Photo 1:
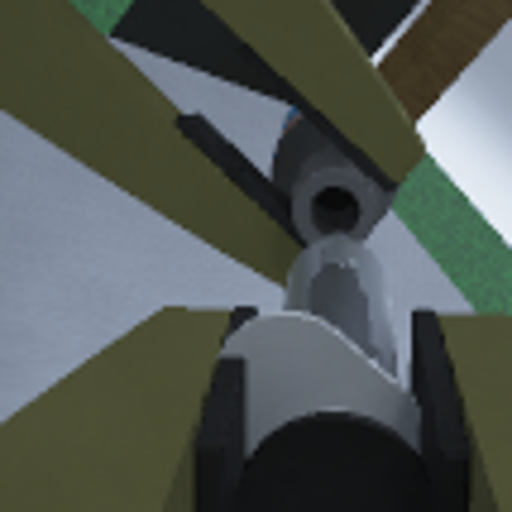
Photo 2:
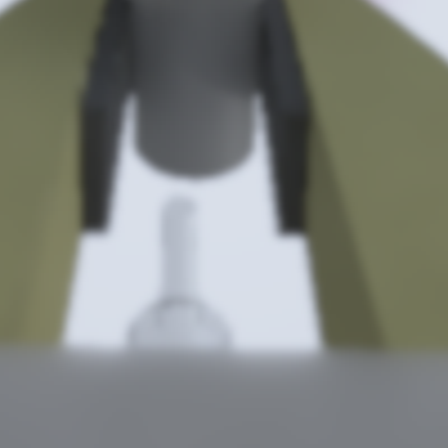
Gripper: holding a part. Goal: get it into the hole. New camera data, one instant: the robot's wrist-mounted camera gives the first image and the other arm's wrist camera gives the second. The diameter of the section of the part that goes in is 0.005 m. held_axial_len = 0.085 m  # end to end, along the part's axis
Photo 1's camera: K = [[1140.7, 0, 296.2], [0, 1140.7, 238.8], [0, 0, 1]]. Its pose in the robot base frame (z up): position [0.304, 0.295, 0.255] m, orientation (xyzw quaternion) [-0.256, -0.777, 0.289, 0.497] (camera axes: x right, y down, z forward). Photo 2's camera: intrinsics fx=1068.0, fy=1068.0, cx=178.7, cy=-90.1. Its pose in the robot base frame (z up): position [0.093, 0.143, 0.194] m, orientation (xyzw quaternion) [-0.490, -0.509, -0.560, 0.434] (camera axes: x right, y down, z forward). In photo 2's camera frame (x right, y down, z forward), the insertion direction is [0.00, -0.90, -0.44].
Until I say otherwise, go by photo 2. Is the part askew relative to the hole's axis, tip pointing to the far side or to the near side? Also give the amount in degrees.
0 degrees
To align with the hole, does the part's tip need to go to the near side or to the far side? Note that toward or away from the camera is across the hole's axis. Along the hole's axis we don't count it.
Near side
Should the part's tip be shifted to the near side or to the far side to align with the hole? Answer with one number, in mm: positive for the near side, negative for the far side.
2
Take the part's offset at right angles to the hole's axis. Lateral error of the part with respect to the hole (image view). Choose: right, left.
Left
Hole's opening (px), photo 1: [334, 211]
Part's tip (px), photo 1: [336, 245]
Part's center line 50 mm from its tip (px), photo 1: [335, 360]
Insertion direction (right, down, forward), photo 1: [0.04, -0.25, 0.97]
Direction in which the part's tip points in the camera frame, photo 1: [0.04, -0.25, 0.97]
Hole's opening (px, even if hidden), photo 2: [193, 141]
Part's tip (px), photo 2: [179, 206]
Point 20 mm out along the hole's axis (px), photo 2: [192, 274]
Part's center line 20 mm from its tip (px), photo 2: [179, 328]
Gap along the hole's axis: 11 mm
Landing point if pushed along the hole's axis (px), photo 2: [179, 130]
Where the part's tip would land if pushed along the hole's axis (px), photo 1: [337, 227]
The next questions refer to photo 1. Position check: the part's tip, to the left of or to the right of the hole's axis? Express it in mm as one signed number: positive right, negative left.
0
